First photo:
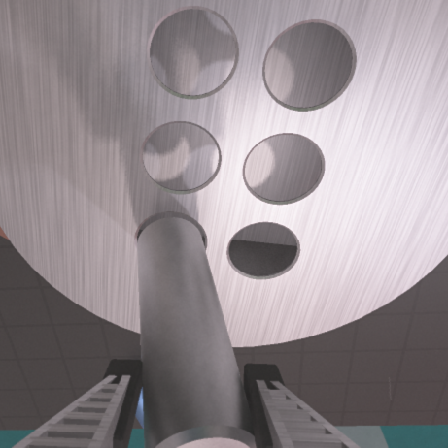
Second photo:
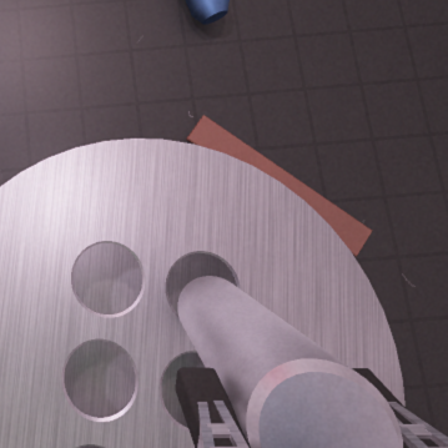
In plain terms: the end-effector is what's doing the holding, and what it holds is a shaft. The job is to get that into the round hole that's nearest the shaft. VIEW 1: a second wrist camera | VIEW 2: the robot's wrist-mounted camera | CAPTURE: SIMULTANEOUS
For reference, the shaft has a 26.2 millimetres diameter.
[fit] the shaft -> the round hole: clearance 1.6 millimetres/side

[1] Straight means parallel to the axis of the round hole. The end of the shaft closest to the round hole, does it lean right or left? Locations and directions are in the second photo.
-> It leans right.

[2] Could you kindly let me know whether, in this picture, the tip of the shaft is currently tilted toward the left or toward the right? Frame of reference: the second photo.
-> The tip is tilted toward the right.

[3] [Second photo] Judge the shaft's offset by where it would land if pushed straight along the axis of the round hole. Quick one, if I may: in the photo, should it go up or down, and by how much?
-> Up, 5.8 mm
